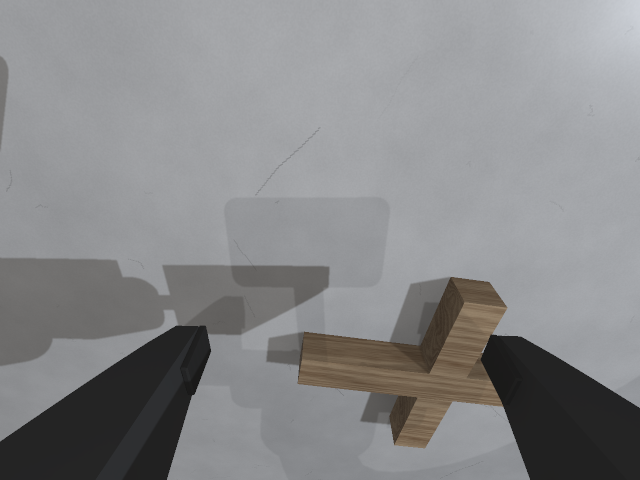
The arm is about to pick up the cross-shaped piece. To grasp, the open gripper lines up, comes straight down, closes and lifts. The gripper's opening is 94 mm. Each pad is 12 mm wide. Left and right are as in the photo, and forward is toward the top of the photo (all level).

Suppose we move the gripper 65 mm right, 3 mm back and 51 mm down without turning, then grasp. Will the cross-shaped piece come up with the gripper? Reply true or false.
false

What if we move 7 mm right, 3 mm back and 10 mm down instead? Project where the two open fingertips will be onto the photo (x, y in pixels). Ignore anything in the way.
(238, 323) and (490, 331)

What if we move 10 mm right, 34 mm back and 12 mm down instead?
(255, 372) and (475, 379)

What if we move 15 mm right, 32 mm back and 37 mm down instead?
(273, 326) and (465, 332)

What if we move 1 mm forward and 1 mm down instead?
(209, 333) and (483, 342)

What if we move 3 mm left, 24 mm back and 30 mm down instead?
(233, 325) and (437, 331)

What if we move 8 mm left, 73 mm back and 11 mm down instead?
(225, 426) and (419, 432)
